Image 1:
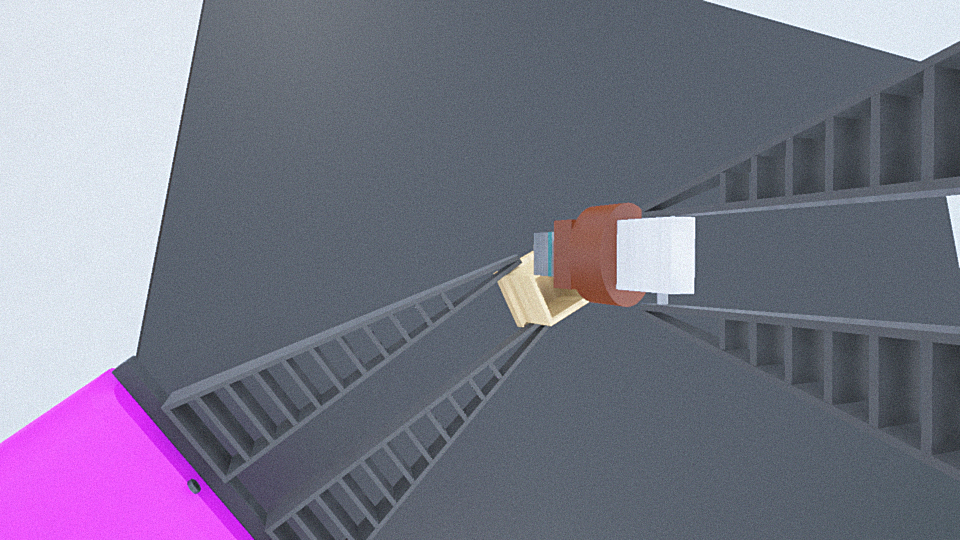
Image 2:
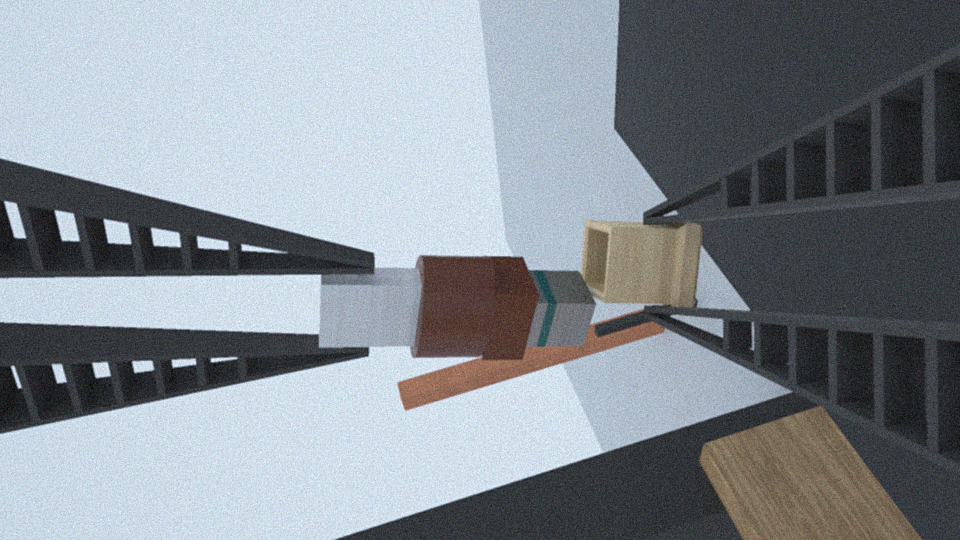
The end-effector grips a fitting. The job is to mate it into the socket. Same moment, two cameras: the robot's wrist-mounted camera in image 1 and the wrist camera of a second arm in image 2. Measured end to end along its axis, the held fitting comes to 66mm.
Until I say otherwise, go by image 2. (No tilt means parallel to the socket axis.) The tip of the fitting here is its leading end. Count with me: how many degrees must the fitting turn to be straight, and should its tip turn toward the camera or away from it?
2 degrees, toward the camera.

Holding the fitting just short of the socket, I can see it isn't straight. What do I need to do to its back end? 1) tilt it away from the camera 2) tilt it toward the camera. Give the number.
1

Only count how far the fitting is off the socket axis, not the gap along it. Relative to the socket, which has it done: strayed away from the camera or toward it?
away

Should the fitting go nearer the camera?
Yes

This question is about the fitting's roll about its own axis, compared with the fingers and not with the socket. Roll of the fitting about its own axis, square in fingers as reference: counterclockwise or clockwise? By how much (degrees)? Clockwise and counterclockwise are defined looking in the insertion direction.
0°

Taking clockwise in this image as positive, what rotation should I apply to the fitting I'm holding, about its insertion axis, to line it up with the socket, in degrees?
-27°
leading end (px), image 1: (551, 254)
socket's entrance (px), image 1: (561, 288)
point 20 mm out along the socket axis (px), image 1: (595, 290)
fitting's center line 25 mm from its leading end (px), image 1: (592, 254)
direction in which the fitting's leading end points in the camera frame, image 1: [-0.39, -0.03, 0.92]
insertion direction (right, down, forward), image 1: [-0.43, -0.01, 0.90]
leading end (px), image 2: (582, 308)
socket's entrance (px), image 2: (594, 259)
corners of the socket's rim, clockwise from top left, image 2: (586, 227), (607, 233), (602, 293), (582, 283)
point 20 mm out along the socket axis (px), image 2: (518, 257)
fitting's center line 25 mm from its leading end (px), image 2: (487, 307)
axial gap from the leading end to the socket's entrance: 2.2 mm
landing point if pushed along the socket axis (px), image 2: (590, 308)
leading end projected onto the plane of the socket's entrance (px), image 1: (547, 254)
